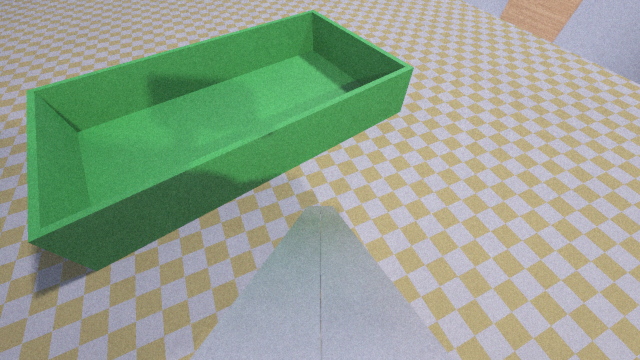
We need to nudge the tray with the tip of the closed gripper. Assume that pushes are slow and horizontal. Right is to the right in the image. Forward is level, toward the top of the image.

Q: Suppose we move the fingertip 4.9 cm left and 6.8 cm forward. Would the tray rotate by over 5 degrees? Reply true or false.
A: false

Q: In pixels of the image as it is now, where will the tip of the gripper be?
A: [249, 128]

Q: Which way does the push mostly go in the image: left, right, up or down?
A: up
